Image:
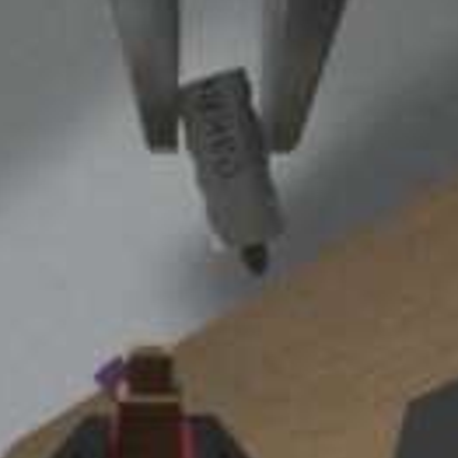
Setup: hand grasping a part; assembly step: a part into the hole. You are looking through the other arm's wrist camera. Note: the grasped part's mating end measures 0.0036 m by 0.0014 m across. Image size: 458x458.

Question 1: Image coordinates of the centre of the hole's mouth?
[150, 349]
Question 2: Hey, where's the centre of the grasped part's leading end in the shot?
[260, 274]
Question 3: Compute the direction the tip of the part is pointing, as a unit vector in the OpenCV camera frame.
[0.30, 0.87, 0.40]
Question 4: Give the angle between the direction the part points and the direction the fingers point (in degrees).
18°
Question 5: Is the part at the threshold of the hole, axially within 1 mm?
no
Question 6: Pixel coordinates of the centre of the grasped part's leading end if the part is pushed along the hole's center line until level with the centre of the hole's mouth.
[256, 346]
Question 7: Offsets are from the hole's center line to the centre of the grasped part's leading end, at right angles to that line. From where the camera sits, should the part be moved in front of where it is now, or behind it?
in front
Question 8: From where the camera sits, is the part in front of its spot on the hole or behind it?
behind
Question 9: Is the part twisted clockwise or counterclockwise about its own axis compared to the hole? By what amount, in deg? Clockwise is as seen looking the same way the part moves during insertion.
Hard to tell from this view: somewhere between 82° clockwise and 11° clockwise. I'd look again from closer, or from another side.
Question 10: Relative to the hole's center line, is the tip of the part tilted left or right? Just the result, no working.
right
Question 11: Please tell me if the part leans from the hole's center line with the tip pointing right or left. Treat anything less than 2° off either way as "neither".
right
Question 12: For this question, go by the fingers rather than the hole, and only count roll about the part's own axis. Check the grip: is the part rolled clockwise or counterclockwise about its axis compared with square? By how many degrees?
Unclear from this view: probably between 70° clockwise and 1° counterclockwise. A closer look or another angle would help.
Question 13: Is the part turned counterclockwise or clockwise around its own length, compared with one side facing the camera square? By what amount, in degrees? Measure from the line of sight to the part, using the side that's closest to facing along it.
Hard to tell from this view: probably between 64° clockwise and 7° counterclockwise. A closer look or another angle would help.
